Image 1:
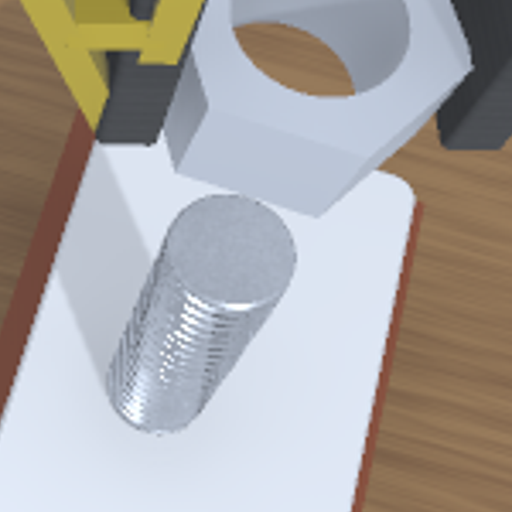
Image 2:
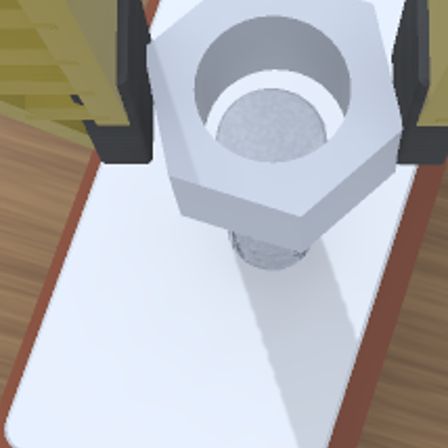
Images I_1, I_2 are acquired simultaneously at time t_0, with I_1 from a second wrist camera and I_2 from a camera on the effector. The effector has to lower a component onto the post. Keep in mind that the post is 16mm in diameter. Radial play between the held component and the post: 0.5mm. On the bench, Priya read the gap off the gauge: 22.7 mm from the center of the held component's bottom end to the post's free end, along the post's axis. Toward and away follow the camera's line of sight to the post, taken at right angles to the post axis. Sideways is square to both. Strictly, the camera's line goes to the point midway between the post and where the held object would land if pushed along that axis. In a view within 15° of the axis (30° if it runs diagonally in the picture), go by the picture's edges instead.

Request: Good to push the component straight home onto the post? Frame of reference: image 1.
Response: Not yet. Swing the component's rear end 3 degrees left and 2 degrees to the far side, pivoting on its leading end. Shift the component 3.8 mm right and 5.8 mm to the near side. Then guide it straight on.
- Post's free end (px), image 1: (232, 248)
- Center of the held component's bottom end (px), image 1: (274, 91)
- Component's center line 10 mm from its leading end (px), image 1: (307, 39)
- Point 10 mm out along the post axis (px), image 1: (254, 208)
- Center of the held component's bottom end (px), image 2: (275, 136)
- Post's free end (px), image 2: (271, 140)
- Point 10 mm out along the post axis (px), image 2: (271, 116)
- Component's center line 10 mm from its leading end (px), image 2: (273, 101)
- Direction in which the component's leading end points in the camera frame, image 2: [-0.01, 0.22, 0.98]
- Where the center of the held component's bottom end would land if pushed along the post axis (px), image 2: (275, 189)
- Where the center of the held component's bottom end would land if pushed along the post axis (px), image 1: (222, 197)
